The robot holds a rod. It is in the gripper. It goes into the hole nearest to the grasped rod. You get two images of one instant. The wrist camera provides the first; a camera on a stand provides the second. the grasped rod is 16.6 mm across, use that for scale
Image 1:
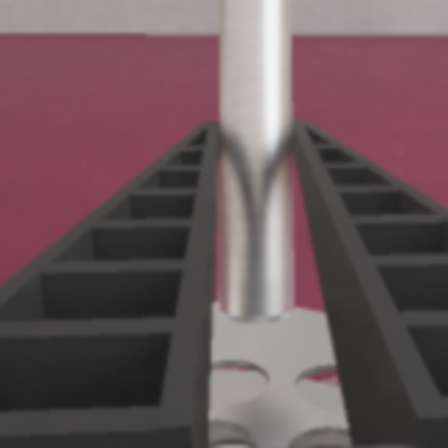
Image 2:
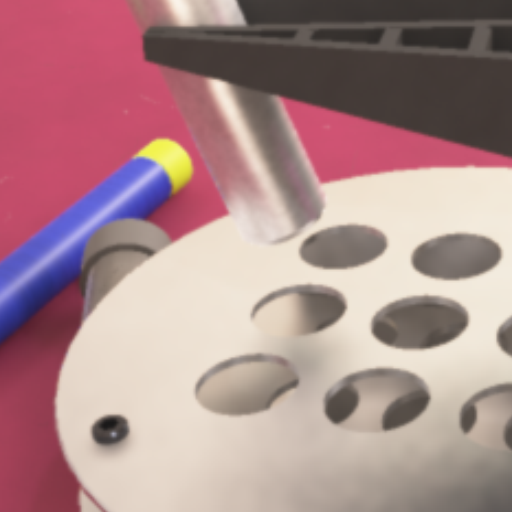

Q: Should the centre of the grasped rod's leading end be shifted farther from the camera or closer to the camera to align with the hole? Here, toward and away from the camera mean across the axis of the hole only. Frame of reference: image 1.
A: closer

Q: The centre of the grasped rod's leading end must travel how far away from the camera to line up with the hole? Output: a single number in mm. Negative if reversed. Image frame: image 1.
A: -1.7

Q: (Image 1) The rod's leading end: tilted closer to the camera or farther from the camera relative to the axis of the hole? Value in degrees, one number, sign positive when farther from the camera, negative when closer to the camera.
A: -17

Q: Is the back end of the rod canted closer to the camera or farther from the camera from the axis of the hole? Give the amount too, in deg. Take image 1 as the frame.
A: farther, 17 degrees
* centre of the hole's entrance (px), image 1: (230, 380)
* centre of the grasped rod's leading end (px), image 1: (256, 317)
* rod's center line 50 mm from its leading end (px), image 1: (255, 93)
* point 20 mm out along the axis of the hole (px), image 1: (229, 295)
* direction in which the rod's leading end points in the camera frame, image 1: [0.01, 0.99, -0.13]
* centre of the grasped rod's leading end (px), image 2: (288, 225)
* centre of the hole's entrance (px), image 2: (299, 309)
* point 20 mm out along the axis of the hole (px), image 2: (284, 211)
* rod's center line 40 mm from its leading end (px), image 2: (192, 25)
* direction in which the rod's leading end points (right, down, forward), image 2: [0.36, 0.86, 0.36]
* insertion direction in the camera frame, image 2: [0.08, 0.90, 0.43]
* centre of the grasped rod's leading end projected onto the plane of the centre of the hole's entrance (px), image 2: (297, 292)
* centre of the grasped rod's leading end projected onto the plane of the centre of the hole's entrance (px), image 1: (256, 375)

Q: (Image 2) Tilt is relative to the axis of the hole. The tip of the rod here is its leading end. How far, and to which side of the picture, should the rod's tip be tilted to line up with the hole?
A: 16° to the left

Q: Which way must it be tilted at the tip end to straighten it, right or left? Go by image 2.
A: left
